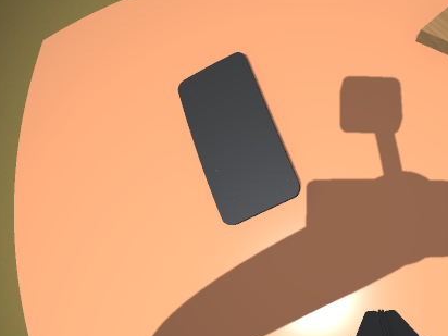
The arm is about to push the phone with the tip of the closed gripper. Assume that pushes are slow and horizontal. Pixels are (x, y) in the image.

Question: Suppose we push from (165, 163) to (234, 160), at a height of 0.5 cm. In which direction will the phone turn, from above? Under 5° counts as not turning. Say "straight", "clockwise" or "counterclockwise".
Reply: counterclockwise
